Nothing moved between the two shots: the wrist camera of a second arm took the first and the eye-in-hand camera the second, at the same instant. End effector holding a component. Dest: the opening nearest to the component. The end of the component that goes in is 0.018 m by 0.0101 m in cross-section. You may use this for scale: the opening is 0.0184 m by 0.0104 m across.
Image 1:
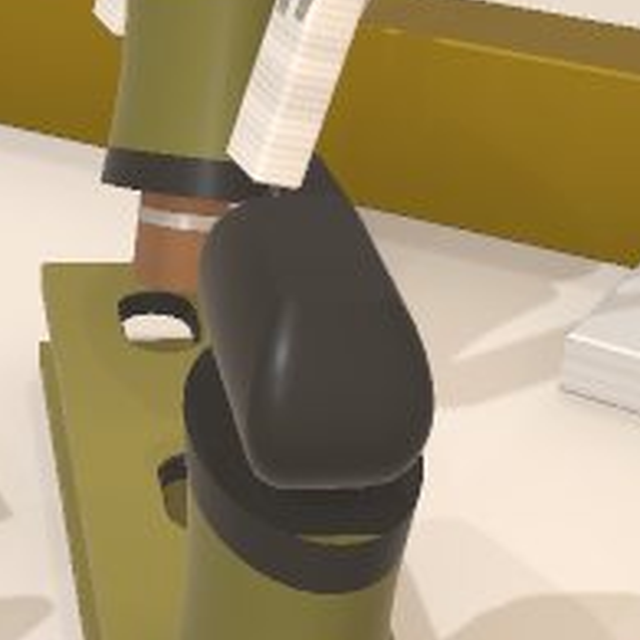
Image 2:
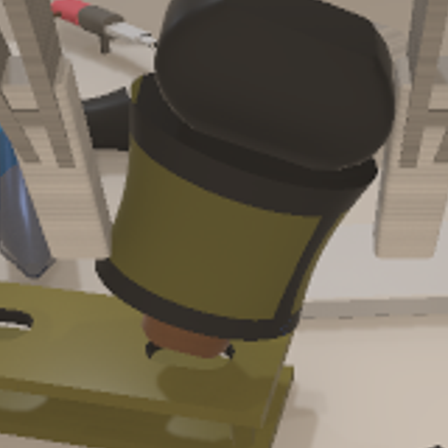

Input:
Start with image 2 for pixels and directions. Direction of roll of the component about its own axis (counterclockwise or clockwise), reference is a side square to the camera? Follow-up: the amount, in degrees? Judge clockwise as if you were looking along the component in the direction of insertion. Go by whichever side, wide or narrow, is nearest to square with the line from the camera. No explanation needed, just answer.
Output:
Counterclockwise, 8°
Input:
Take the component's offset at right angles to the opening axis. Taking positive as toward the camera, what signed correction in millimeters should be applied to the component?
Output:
-1.9 mm
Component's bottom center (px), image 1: (175, 286)
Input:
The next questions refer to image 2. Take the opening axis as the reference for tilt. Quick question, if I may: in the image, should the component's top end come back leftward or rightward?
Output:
It should come back 17° leftward.
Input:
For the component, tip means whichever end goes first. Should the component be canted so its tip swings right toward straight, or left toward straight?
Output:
Right
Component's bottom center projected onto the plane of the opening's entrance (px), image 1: (173, 320)
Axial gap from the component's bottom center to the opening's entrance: 5.5 mm
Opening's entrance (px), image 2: (189, 350)
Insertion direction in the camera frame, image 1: [-0.02, 0.87, 0.49]
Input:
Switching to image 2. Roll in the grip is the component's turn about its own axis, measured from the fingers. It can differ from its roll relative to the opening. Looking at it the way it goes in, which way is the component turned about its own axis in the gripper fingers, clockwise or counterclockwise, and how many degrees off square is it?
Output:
3° clockwise
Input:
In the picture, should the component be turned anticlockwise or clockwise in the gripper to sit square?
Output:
anticlockwise
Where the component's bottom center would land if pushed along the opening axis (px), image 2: (186, 356)
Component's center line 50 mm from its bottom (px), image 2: (258, 130)
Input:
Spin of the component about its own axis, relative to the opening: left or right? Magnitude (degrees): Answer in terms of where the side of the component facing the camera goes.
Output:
Right, 11°
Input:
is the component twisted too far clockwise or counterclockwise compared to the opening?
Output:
counterclockwise
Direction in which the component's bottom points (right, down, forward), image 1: [-0.10, 0.99, 0.14]
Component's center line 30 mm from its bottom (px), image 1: (198, 74)
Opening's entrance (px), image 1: (159, 321)
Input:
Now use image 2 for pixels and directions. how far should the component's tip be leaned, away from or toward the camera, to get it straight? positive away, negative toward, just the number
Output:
-14°
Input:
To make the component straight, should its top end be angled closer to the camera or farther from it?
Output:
It should be angled farther from the camera.
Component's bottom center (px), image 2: (184, 335)
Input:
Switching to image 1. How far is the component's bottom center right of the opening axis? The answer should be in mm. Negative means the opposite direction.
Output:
+2.0
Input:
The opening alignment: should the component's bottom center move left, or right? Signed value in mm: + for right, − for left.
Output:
-2.0
